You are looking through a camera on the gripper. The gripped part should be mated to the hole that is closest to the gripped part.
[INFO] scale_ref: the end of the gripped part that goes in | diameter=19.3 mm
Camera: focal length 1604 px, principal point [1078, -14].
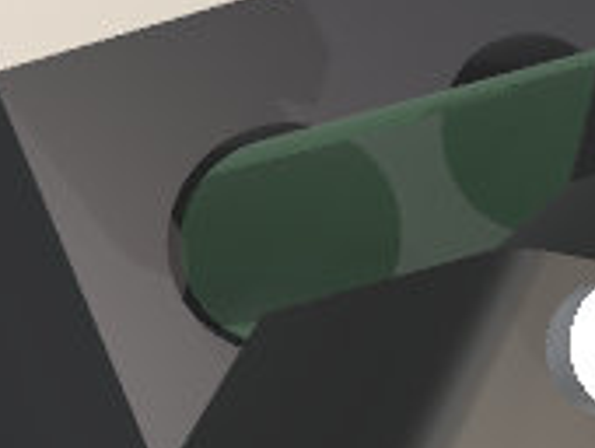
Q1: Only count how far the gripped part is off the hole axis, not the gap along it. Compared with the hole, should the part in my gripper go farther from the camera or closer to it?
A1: It should go farther from the camera.
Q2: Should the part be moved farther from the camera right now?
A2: Yes
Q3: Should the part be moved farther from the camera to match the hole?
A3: Yes
